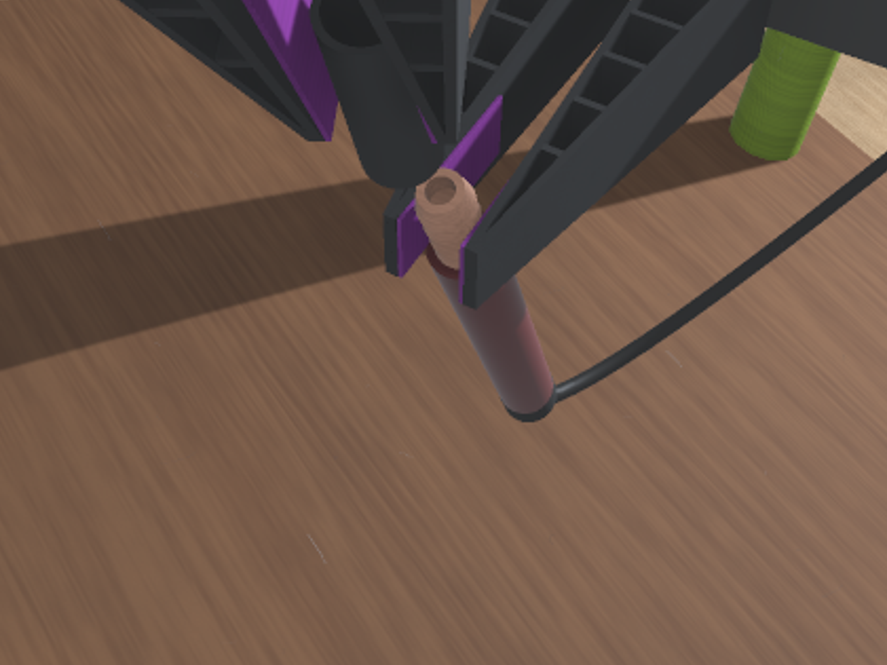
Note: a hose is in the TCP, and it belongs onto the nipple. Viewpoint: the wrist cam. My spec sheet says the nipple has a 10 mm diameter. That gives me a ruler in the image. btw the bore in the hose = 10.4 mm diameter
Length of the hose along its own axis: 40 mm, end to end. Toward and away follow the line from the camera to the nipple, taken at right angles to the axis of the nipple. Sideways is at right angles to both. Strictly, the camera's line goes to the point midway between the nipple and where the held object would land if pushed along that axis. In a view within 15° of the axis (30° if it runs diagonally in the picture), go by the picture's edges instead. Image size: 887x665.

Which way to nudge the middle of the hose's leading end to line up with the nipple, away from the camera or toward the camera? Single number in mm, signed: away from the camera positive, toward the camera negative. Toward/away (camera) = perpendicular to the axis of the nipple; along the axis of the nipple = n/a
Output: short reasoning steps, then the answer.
Leading end at (402, 151), nipple at (440, 190)
Gap along the axis ≈ 11.7 mm
Pushed straight on, it lands at (417, 183)
Its miss has a component of 15.7 px away from the camera
Scale that way ≈ 5.68 px/mm
Offset = 15.7 / 5.68 = 2.8 mm
Answer: -2.8
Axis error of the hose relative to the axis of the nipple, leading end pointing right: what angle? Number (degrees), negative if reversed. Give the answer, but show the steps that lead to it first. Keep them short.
Leading end at (402, 151)
30 mm back along its center line: (374, 50)
If it were straight, that would be at (354, 49)
The difference has a component of 18.2 px right
At about 8.02 px/mm, that's 18.2 / 8.02 = 2.3 mm
Its back end leans asin(2.3 / 30) = 4° that way, so its leading end points left
Answer: -4
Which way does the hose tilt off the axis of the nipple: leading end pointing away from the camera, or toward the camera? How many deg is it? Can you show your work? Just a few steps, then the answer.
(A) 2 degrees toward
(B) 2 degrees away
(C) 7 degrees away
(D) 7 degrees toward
Leading end at (402, 151)
30 mm back along its center line: (374, 50)
If it were straight, that would be at (354, 49)
The difference has a component of 8.7 px toward the camera
At about 6.66 px/mm, that's 8.7 / 6.66 = 1.3 mm
Its back end leans asin(1.3 / 30) = 2° that way, so its leading end points away from the camera
Answer: B
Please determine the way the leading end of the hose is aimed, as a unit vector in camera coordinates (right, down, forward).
[-0.06, 0.44, 0.90]
